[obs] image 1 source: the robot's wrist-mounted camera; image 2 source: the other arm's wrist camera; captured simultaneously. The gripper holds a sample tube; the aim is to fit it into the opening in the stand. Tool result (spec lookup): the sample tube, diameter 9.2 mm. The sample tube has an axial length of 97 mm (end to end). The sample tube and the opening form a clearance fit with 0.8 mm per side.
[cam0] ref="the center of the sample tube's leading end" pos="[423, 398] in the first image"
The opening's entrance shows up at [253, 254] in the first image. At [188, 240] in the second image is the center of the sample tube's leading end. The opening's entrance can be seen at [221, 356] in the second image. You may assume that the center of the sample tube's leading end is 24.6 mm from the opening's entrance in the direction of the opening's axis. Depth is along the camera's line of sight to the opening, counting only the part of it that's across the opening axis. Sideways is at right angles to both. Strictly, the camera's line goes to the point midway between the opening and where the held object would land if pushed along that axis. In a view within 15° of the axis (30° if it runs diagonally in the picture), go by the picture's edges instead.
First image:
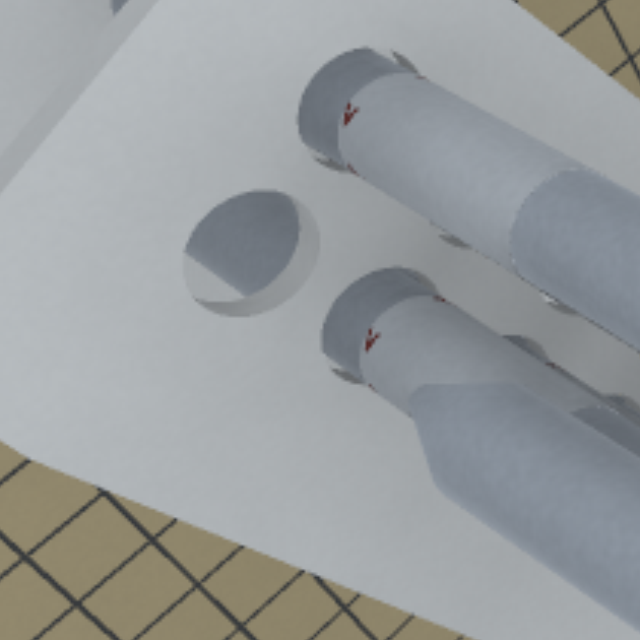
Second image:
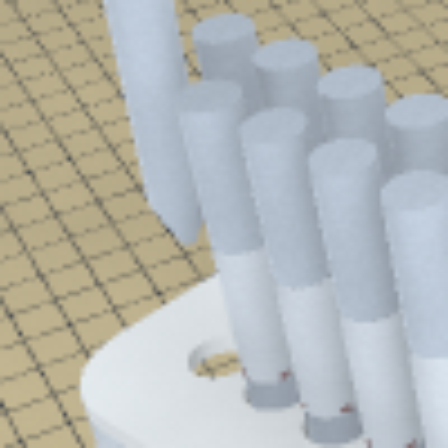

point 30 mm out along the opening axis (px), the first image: [456, 396]
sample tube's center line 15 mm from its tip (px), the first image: [546, 480]
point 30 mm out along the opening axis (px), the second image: [181, 202]
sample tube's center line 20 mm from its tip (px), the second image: [165, 130]
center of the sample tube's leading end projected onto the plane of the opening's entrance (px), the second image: [221, 366]
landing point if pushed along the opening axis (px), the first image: [260, 282]

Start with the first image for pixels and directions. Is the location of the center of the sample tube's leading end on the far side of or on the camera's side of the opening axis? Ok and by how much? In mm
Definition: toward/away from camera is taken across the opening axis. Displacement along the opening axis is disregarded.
far side, 2.2 mm

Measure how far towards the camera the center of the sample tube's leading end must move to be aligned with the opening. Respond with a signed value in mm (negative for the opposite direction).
2.2

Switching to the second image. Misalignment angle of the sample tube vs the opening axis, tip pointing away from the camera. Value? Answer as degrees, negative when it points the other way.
2

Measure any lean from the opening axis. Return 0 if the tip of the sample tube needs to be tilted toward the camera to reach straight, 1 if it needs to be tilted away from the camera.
0

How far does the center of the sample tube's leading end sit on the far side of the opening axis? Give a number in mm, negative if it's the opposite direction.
-2.6
